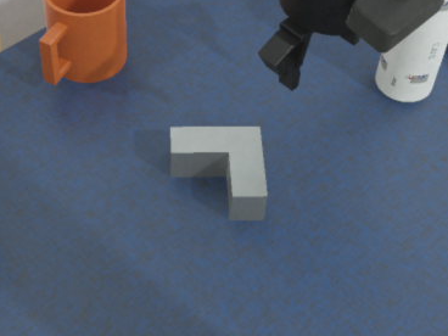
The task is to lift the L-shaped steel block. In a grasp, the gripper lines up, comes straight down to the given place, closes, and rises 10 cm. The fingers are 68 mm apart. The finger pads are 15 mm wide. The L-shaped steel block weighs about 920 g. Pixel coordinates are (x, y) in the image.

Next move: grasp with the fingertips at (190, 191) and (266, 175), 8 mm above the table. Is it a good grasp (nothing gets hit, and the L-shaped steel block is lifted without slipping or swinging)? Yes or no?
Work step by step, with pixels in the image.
Way in: clear.
The fingers overlap it by 25 mm from their tips.
Width at the pads: 33 mm
Once gripped, the pads press on it about 15° from head-on.
Weight: about 920 g
Center of mass: (226, 164), 18 mm horizontally from the middle of where it's gripped
That's more twist than the pads can resist.
Answer: No
